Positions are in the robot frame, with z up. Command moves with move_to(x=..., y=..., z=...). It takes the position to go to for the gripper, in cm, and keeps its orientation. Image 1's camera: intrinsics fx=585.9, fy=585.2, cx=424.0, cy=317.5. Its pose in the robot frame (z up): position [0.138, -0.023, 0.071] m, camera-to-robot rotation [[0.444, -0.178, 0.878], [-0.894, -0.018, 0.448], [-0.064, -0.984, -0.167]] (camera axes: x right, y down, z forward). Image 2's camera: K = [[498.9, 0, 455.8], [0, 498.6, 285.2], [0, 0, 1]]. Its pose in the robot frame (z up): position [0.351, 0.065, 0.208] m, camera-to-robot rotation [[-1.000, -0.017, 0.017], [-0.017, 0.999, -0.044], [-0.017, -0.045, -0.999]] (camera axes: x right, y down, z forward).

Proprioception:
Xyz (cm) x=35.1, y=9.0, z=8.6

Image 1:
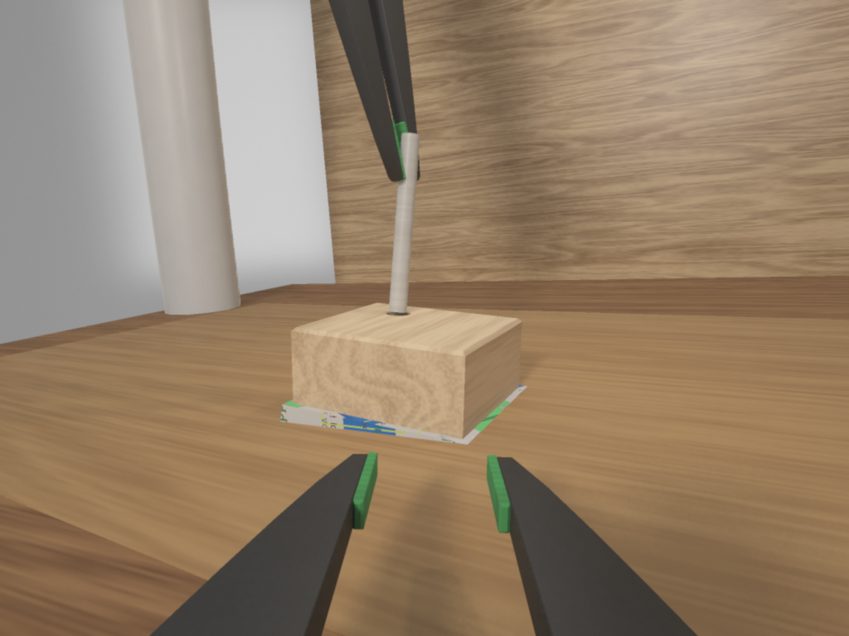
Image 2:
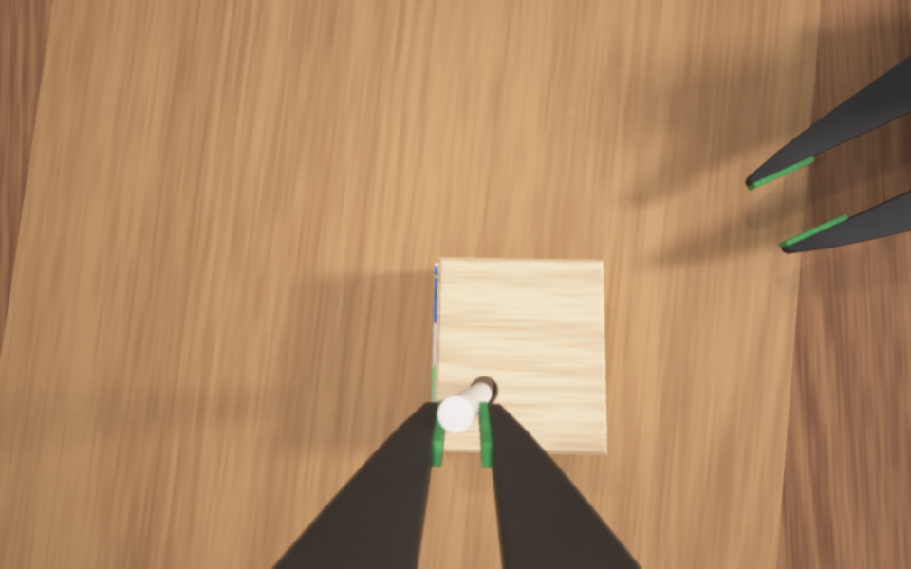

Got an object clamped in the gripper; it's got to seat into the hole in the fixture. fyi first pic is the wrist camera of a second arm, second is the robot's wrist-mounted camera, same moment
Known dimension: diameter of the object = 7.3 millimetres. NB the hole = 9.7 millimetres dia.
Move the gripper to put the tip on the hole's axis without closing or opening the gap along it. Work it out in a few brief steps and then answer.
Now at x=35.1, y=9.0, z=8.6
Move by x=-0.1, y=-0.1, z=0.0
x: 35.1 - 0.1 = 35.0
y: 9.0 - 0.1 = 8.9
z: 8.6 + 0.0 = 8.6
Answer: move_to(x=35.0, y=8.9, z=8.6)
